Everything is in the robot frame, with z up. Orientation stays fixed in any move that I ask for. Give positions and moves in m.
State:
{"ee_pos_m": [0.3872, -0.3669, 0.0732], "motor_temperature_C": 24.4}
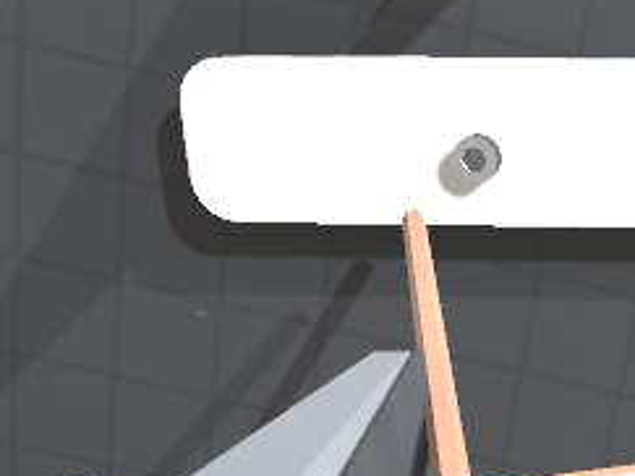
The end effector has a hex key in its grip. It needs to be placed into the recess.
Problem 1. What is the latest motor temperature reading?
24.4 C
